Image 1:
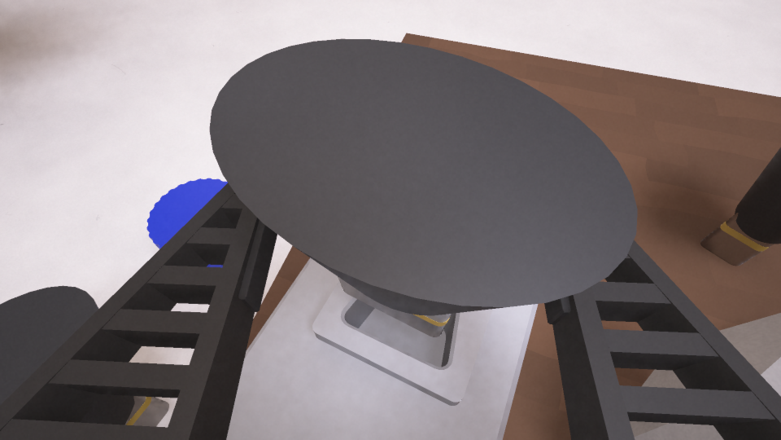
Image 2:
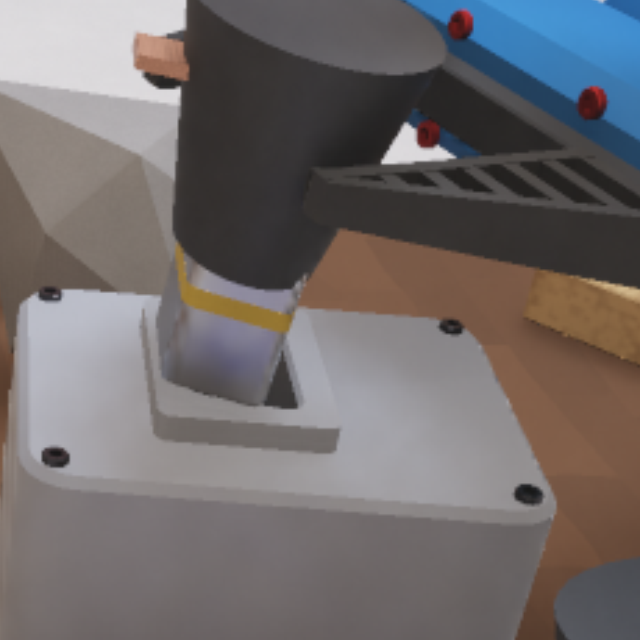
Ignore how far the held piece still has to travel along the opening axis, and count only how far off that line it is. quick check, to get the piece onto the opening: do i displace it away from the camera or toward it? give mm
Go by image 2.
away from the camera, 5 mm
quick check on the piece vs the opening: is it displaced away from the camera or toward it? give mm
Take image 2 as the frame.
toward the camera, 5 mm
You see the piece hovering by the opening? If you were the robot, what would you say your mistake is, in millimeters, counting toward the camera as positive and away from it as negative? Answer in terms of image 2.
+5 mm
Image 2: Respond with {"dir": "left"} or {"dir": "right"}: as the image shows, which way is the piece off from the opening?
{"dir": "left"}
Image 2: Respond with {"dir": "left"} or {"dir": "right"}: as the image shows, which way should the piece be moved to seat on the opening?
{"dir": "right"}
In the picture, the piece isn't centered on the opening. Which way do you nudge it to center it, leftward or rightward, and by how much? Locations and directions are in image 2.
Rightward, 5 mm
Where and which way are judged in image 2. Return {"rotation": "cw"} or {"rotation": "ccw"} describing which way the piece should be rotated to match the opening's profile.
{"rotation": "ccw"}
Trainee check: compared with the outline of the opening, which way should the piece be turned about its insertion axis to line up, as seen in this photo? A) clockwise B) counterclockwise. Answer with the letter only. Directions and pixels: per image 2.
B
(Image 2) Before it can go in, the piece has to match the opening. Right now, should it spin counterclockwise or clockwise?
counterclockwise
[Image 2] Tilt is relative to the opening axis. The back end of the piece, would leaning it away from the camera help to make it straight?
No
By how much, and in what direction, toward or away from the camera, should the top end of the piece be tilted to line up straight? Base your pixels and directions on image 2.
3° toward the camera
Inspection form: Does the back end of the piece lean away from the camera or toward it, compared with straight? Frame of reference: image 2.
The back end leans 3° away from the camera.
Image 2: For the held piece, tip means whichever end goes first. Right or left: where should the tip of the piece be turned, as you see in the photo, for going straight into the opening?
right
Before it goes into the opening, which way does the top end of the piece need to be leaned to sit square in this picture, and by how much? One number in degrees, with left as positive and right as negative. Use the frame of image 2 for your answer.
7°
